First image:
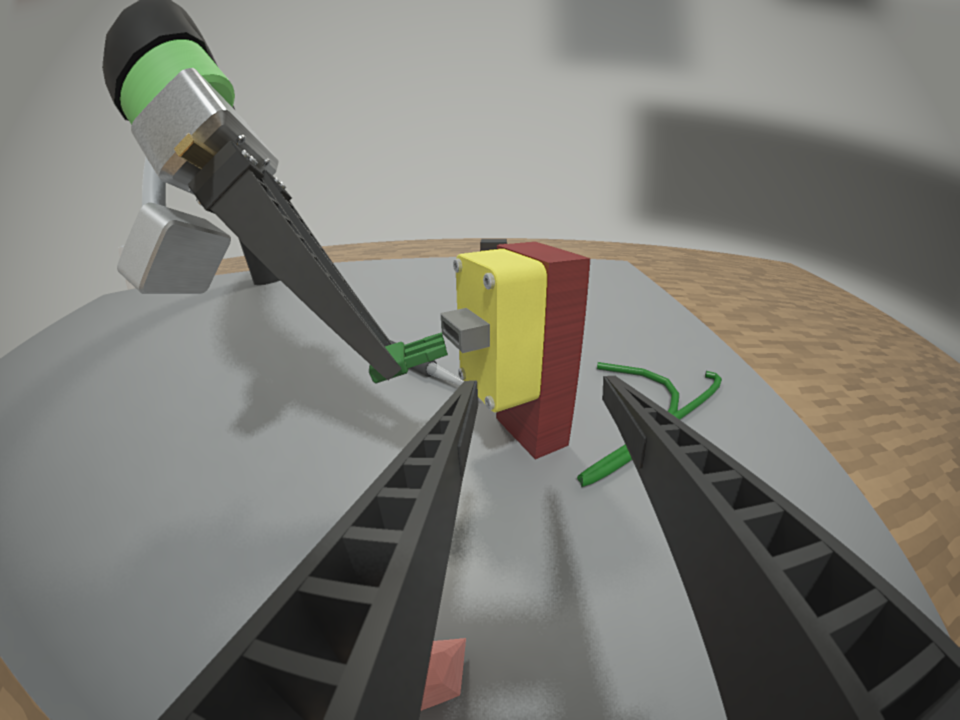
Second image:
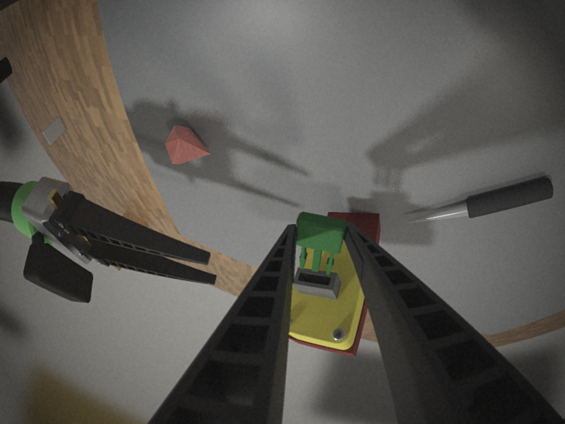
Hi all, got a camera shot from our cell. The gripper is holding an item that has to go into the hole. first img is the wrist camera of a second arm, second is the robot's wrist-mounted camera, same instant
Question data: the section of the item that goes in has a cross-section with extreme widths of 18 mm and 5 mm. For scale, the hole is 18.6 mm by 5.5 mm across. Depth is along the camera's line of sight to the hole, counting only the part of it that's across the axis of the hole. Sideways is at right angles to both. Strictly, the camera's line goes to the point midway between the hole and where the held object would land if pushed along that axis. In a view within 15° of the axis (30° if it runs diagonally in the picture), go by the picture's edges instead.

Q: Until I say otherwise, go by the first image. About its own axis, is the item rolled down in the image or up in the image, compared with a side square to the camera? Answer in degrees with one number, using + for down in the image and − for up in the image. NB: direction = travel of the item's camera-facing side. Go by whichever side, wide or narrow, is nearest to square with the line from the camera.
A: +24
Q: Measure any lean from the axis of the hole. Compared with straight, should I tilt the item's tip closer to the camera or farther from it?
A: Farther from the camera.
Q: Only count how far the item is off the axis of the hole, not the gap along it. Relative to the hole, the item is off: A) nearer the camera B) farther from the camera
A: B
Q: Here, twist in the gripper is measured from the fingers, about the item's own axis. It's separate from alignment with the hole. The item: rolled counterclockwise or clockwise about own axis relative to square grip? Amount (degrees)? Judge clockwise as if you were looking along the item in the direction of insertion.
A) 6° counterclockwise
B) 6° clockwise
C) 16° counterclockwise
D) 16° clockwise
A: D
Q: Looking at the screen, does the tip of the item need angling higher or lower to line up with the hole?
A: Lower
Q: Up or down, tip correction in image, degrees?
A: Down 5°
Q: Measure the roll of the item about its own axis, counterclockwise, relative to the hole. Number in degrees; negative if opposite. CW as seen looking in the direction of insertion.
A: +4
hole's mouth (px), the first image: (450, 332)
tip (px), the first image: (444, 343)
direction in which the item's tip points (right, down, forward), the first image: [0.95, -0.31, 0.04]
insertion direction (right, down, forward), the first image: [0.89, -0.23, 0.40]
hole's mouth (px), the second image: (314, 278)
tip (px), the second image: (315, 268)
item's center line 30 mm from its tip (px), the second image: (320, 228)
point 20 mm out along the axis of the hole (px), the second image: (303, 261)
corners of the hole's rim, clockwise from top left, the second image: (300, 271), (331, 276), (329, 285), (297, 280)
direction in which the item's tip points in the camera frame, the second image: [0.02, 0.77, 0.64]
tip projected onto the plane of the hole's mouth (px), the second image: (316, 270)
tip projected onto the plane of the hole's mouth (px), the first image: (450, 341)
